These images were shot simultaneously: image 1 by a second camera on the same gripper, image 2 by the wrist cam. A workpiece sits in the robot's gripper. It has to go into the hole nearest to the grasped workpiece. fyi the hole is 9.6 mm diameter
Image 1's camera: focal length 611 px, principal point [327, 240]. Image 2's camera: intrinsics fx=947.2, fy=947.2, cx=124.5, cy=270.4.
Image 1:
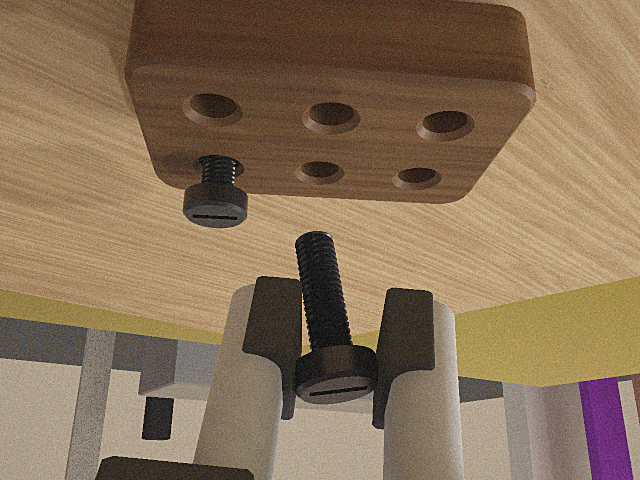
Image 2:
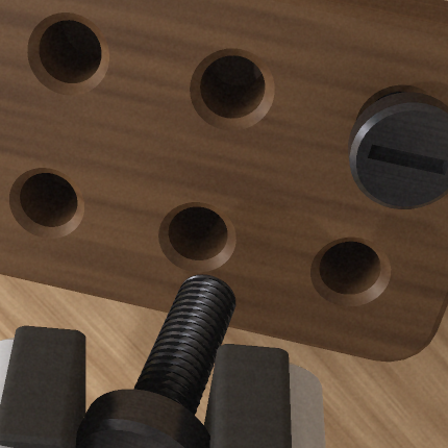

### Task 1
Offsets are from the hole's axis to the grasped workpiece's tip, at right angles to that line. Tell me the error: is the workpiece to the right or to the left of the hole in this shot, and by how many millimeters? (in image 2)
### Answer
To the right, 3.1 millimeters
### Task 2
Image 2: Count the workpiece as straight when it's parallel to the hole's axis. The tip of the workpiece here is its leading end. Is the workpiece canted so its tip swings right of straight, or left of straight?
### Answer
Right
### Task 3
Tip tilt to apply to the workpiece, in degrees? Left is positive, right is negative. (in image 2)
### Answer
+9°
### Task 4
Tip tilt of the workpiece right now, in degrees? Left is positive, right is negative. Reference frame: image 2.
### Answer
-9°
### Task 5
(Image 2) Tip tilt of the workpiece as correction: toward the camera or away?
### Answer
As correction, the tip should be tilted 11° away from the camera.
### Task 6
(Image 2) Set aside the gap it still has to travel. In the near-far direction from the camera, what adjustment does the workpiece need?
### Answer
Move it farther from the camera.
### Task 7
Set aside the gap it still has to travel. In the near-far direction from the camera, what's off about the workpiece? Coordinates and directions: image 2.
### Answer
It's too near the camera.
